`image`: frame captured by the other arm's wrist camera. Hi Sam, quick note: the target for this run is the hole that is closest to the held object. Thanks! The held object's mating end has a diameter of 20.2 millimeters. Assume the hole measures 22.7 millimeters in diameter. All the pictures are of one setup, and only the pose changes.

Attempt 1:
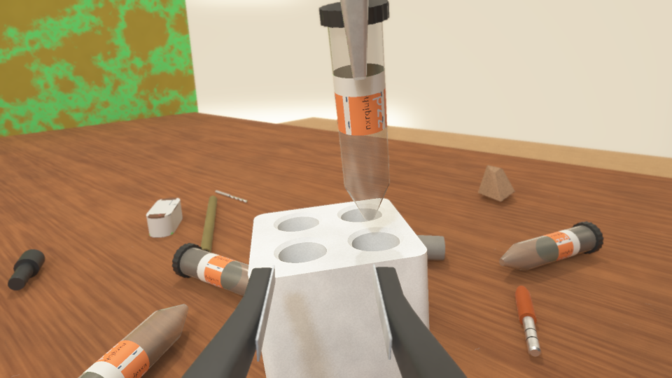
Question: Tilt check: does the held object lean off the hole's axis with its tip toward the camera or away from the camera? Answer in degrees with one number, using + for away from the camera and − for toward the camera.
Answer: 12
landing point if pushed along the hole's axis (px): [371, 238]

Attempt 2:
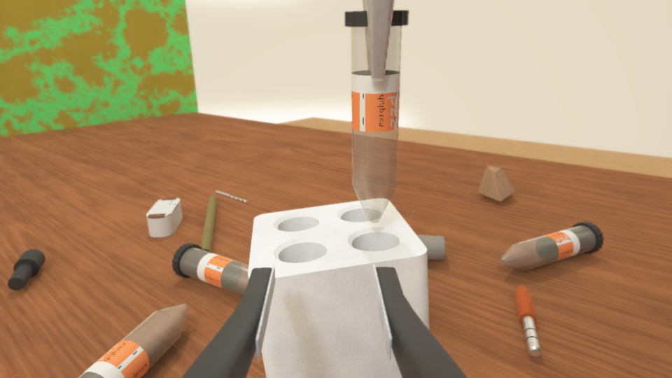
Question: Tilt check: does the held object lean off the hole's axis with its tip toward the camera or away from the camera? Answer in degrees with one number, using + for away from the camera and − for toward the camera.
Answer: 3
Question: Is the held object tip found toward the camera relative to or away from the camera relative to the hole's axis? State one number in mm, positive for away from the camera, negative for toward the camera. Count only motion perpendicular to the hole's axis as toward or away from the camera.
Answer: 3
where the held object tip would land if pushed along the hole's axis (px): [375, 235]

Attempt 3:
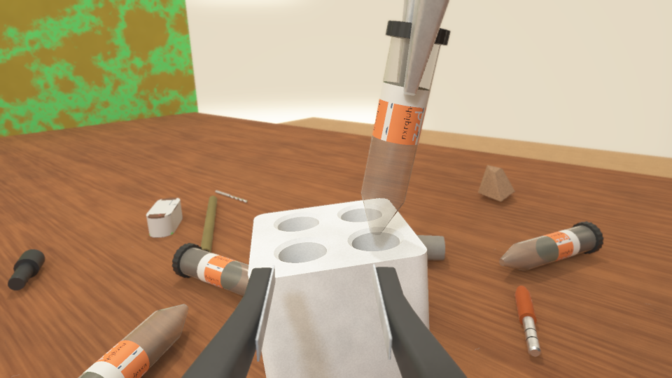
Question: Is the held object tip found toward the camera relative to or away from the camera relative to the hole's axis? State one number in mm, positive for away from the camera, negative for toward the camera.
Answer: -1
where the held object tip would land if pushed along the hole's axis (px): [375, 239]

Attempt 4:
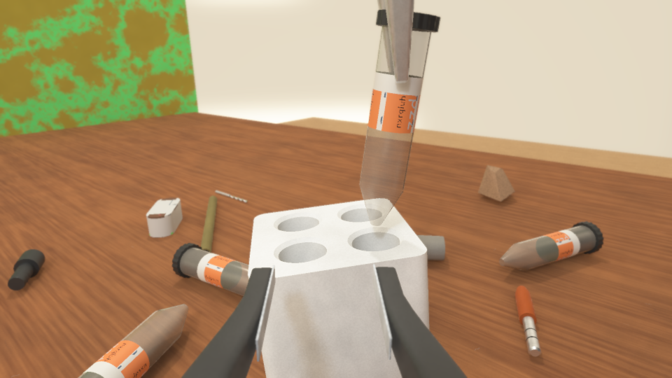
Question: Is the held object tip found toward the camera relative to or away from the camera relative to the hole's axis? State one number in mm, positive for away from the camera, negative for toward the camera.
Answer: 1
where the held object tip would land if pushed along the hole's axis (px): [376, 237]

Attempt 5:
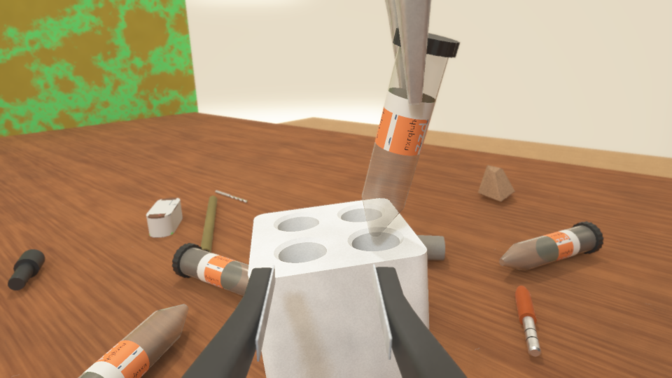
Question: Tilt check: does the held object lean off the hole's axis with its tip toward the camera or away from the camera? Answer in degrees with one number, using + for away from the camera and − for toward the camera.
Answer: 7
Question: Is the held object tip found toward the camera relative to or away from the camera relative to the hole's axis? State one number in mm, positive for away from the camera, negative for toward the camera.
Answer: 3
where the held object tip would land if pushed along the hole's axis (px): [374, 235]
